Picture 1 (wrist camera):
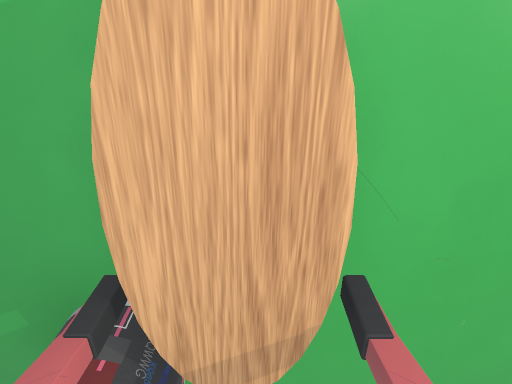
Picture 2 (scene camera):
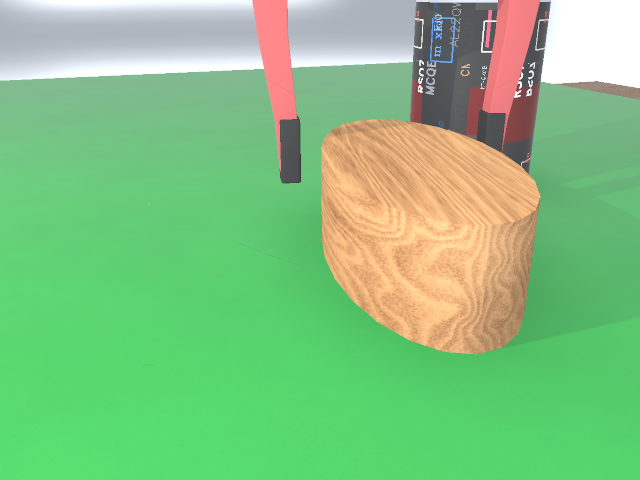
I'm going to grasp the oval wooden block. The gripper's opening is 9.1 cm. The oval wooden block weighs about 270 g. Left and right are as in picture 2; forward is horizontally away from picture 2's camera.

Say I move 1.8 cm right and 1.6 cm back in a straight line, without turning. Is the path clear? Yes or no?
No
